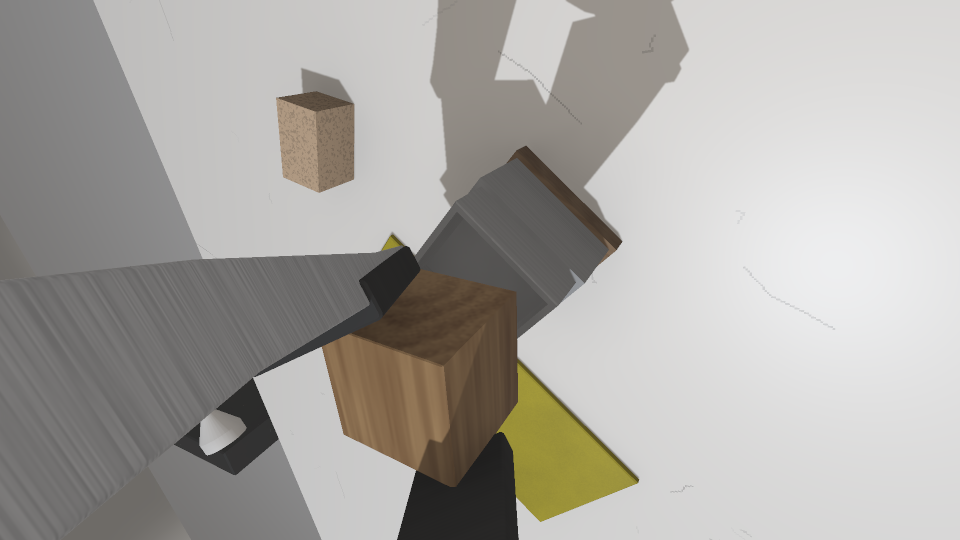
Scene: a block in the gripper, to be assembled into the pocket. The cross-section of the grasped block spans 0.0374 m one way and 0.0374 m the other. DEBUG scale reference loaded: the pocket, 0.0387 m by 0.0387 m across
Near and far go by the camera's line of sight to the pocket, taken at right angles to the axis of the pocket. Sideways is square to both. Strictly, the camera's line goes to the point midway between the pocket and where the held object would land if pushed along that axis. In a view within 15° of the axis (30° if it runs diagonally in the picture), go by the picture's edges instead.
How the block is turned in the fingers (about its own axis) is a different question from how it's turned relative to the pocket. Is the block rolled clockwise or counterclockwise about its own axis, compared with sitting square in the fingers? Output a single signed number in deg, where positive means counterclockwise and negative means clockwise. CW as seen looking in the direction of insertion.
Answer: -28
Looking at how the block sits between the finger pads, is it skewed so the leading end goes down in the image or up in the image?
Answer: up
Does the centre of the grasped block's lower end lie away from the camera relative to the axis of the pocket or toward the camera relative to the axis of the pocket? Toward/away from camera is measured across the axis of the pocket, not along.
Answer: toward
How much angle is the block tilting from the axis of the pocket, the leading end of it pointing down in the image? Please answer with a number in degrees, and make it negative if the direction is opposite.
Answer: 1
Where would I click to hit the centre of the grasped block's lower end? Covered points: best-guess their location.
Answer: (461,332)
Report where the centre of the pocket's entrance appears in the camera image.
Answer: (468,292)
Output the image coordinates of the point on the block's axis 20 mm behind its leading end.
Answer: (420,371)
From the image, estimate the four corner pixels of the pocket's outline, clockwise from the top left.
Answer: (456,211), (548,304), (479,361), (402,281)
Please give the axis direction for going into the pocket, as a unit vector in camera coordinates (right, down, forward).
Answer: [0.49, -0.42, 0.77]
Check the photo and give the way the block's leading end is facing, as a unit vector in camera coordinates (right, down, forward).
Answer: [0.50, -0.41, 0.76]
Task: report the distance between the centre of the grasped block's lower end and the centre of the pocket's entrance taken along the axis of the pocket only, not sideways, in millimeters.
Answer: 15.5 mm
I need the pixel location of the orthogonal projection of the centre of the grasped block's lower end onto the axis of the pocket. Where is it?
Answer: (442,315)
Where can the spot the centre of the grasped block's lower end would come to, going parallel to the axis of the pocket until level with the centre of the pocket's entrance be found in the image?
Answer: (486,307)
